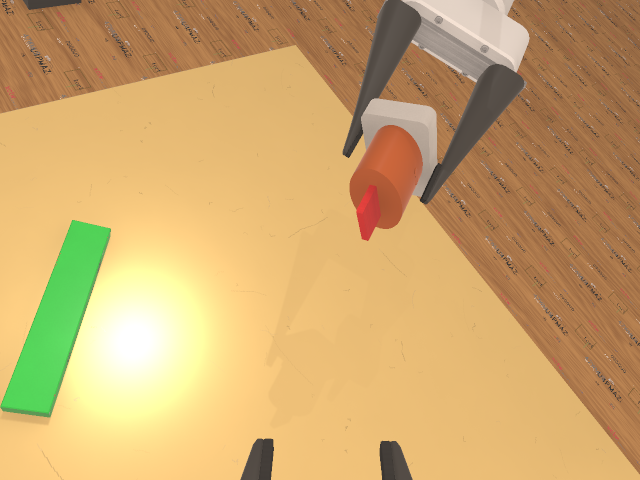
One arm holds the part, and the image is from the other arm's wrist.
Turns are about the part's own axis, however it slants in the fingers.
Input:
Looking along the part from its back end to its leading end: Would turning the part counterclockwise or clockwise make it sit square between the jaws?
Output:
Counterclockwise

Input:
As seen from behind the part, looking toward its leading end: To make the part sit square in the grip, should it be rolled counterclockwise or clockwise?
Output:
Counterclockwise

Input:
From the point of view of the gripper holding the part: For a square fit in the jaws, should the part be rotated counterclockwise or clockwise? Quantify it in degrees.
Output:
30° counterclockwise

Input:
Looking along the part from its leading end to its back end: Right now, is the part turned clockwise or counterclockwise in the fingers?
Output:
Counterclockwise
